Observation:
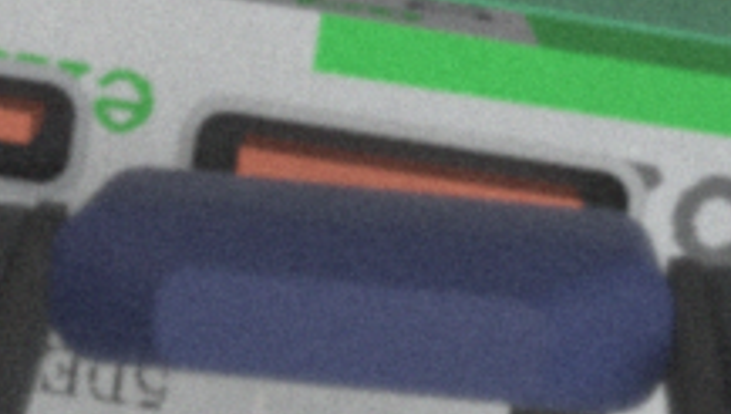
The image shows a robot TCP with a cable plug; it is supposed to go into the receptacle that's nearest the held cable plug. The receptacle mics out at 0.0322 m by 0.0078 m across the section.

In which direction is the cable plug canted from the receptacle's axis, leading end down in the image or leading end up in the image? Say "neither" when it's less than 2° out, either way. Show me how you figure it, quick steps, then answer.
Leading end at (376, 238)
20 mm back along its center line: (357, 306)
If it were straight, that would be at (372, 309)
The difference has a component of 2.6 px up in the image
At about 16.49 px/mm, that's 2.6 / 16.49 = 0.2 mm
Its tail end leans asin(0.2 / 20) = 1° that way, so its leading end points down in the image
Final answer: neither

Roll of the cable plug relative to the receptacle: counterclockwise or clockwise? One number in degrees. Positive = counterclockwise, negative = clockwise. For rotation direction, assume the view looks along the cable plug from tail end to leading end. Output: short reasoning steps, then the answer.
Across its leading end, its midline runs from (147, 215) to (609, 260)
Matched to the receptacle, that would run from (149, 199) to (607, 277)
So it's rolled about 4° counterclockwise
Final answer: 4

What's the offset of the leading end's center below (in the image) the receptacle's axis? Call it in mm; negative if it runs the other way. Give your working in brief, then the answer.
Leading end at (376, 238), receptacle at (408, 191)
Gap along the axis ≈ 11.7 mm
Pushed straight in, it lands at (379, 204)
Its miss has a component of 13.2 px down in the image
Scale that way ≈ 13.41 px/mm
Offset = 13.2 / 13.41 = 1.0 mm
Final answer: 1.0

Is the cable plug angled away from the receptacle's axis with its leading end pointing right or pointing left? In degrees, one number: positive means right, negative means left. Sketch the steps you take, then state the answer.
Leading end at (376, 238)
20 mm back along its center line: (357, 306)
If it were straight, that would be at (372, 309)
The difference has a component of 14.5 px left
At about 16.93 px/mm, that's 14.5 / 16.93 = 0.9 mm
Its tail end leans asin(0.9 / 20) = 3° that way, so its leading end points right
Final answer: 3
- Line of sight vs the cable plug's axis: 12°
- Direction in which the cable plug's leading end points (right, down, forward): [0.08, -0.14, 0.99]
